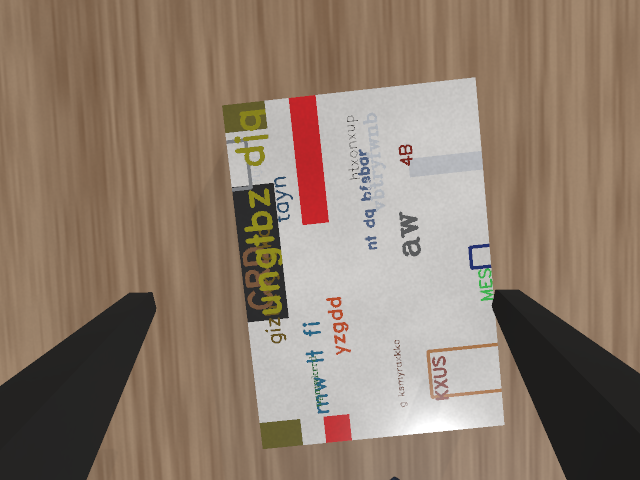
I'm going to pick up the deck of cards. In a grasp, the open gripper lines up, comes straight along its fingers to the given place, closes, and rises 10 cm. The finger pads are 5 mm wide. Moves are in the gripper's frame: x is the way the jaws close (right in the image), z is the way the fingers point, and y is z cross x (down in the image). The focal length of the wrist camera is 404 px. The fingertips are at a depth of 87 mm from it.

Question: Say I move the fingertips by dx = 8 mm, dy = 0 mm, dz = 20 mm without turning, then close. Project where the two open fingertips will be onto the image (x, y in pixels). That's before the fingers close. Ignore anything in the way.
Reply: (215, 252) and (496, 249)

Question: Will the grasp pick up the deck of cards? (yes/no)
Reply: yes
